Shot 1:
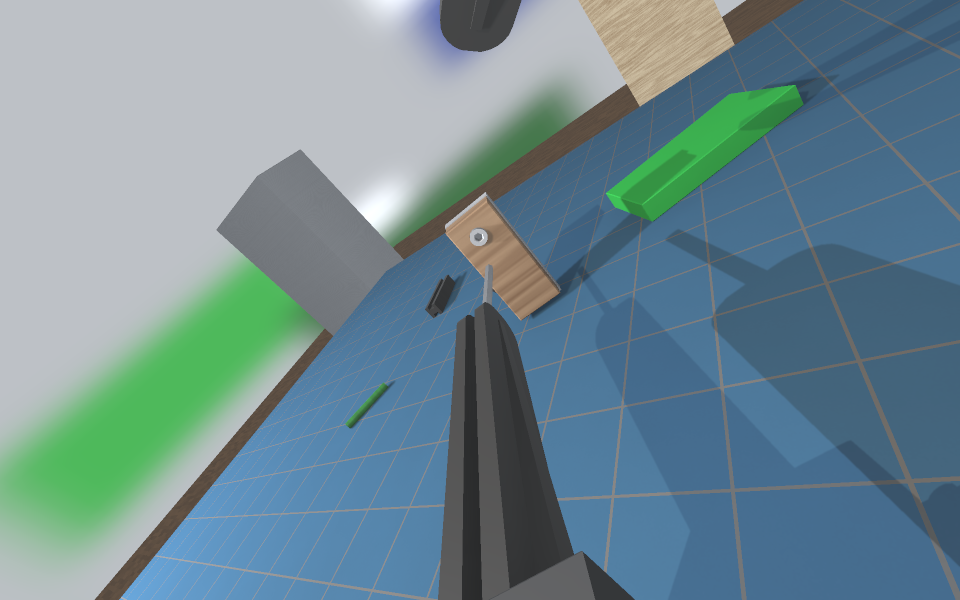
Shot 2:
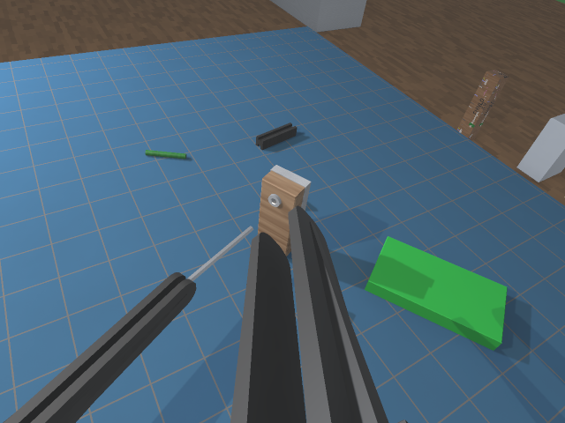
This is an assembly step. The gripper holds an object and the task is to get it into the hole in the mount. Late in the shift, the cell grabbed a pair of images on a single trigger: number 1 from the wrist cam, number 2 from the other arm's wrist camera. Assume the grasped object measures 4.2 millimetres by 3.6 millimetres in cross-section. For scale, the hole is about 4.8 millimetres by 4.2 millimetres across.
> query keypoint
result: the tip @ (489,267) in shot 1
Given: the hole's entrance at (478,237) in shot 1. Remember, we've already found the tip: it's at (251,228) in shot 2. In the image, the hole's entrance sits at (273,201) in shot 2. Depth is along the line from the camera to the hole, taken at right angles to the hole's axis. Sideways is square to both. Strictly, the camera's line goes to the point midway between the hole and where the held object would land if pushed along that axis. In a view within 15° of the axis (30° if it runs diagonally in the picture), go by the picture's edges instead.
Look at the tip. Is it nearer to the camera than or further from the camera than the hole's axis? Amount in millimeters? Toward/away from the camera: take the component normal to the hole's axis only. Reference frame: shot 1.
9.6 mm further
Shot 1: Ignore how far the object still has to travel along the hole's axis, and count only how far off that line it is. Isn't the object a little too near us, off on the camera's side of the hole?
No
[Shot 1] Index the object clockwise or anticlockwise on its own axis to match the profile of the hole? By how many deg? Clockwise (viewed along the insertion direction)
Hard to tell from this view: somewhere between 25° clockwise and 8° anticlockwise. A closer look or another angle would help.
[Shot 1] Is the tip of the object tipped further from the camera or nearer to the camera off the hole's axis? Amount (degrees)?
2° further
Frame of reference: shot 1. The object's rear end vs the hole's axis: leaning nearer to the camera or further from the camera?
Nearer
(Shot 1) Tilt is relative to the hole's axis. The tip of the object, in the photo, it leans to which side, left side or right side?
right
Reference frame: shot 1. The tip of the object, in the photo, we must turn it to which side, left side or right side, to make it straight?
left
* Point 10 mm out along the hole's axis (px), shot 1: (479,242)
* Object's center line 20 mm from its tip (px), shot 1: (488,282)
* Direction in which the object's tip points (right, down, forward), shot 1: [0.04, -0.40, 0.92]
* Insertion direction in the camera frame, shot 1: [-0.03, -0.42, 0.91]
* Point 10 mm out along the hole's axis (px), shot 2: (265,208)
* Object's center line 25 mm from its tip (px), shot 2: (228,247)
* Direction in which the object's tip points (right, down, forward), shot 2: [0.57, -0.50, 0.65]
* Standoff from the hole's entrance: 23.7 mm
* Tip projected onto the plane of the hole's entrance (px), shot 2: (270,209)
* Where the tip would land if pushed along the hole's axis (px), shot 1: (487,253)
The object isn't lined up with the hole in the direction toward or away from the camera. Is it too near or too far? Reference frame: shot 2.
Too far
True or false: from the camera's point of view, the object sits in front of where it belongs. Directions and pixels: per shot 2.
False
